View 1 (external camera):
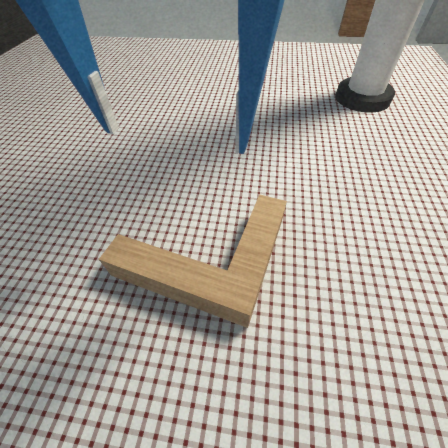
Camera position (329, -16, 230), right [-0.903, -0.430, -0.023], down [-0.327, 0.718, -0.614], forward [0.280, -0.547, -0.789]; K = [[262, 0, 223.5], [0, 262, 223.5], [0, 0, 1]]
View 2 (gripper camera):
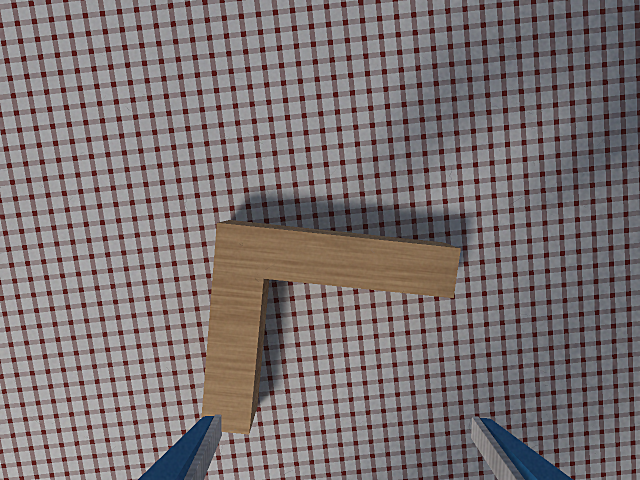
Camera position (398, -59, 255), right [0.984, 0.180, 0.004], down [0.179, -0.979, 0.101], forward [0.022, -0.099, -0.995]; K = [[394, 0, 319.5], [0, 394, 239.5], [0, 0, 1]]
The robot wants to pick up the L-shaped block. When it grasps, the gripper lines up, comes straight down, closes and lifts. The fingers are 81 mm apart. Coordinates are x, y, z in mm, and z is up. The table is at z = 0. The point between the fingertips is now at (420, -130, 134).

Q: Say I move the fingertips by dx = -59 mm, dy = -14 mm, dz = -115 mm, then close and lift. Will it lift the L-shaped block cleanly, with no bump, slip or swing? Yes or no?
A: Yes
